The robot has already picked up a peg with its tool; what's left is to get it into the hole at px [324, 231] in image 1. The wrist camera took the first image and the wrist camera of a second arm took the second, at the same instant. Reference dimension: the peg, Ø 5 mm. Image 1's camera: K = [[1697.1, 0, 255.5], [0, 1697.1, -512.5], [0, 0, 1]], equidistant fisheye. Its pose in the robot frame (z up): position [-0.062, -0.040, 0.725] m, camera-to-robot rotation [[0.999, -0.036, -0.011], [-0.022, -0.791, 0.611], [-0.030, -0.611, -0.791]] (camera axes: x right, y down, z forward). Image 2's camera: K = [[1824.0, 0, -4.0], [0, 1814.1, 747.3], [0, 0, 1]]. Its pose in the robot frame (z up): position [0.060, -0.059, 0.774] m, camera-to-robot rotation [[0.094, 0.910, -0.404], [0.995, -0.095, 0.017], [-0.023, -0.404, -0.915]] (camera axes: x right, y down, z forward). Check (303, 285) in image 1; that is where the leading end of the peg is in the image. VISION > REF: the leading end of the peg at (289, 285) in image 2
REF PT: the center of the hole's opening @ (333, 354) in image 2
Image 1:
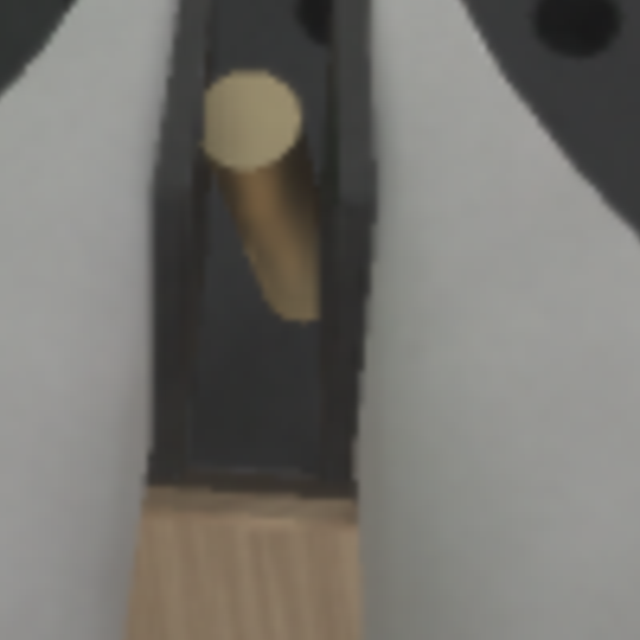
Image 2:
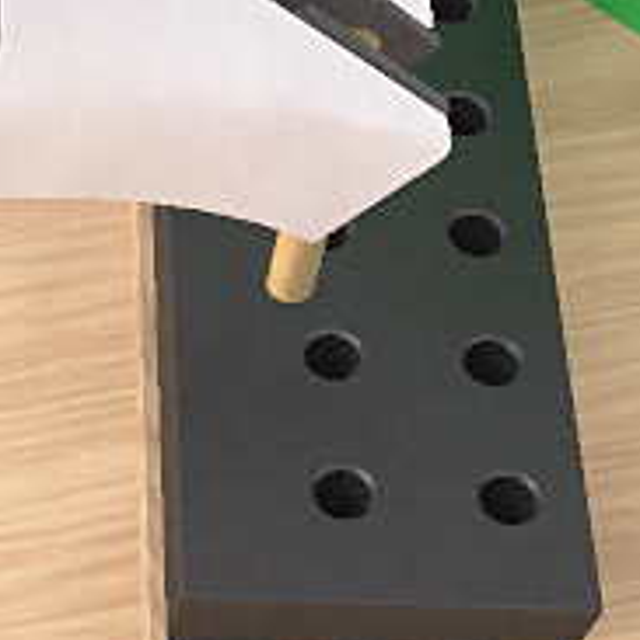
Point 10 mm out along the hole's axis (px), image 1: (325, 188)
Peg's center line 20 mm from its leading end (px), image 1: (272, 194)
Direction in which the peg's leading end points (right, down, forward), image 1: [0.11, 0.66, 0.74]
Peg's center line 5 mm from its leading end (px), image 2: (298, 251)
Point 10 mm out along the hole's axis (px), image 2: (353, 298)
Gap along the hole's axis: 10.6 mm
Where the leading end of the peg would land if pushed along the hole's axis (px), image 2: (271, 344)
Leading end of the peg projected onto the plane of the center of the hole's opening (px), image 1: (303, 322)
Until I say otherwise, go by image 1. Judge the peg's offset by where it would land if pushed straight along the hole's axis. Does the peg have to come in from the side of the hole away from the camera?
No
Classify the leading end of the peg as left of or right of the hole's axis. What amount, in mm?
1.3 mm left
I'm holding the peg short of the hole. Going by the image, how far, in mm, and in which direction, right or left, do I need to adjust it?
1.3 mm, right
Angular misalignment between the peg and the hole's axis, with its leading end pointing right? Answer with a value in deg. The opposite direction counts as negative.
5
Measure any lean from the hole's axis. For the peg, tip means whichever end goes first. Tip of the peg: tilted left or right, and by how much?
Right by 5°
